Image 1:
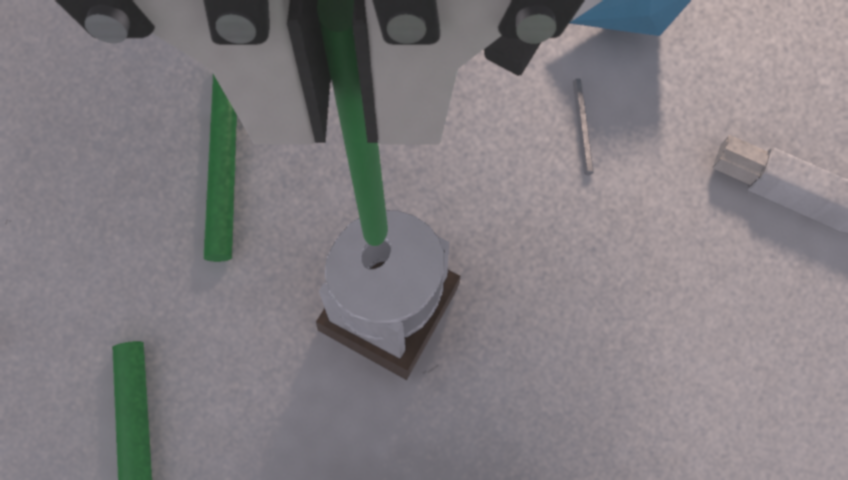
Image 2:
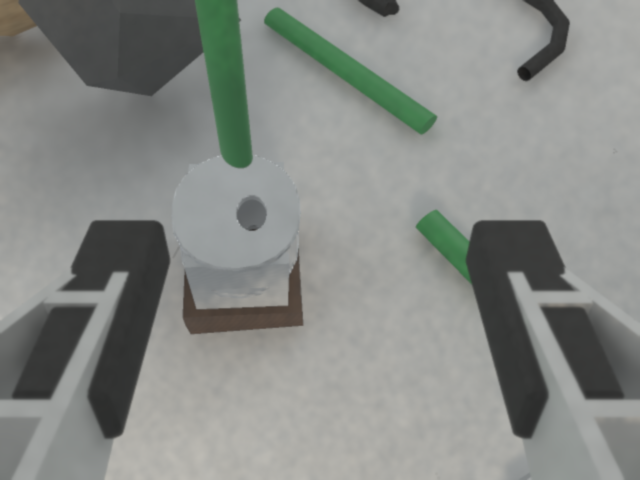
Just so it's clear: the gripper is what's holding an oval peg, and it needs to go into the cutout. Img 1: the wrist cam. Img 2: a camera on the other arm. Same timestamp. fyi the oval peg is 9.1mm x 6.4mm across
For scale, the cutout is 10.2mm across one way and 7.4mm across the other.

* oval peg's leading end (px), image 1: (375, 229)
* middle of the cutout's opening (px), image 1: (376, 253)
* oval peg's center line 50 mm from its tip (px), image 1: (357, 117)
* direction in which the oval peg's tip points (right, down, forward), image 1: [0.00, 0.39, 0.92]
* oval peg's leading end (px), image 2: (236, 153)
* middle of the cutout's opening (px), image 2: (251, 212)
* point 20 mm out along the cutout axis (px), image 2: (248, 163)
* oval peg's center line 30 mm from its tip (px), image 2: (221, 41)
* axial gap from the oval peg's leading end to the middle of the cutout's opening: 21 mm
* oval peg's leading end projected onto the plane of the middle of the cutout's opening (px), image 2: (241, 205)
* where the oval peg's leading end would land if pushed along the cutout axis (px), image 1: (379, 263)
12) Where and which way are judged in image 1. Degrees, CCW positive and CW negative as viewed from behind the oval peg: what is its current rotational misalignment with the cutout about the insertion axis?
28°
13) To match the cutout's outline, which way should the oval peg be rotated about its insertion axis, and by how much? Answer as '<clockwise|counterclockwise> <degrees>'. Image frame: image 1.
clockwise 28
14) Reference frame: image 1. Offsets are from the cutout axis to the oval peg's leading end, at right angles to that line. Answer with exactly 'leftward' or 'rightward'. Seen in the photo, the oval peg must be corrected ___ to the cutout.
leftward
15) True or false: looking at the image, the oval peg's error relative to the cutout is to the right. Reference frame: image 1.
True
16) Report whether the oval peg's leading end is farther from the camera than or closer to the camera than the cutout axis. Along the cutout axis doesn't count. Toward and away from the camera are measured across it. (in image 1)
closer
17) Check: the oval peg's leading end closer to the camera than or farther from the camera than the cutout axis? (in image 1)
closer
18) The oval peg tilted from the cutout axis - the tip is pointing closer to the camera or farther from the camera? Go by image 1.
farther
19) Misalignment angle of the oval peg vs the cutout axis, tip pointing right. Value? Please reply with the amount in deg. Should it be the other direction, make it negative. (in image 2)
1
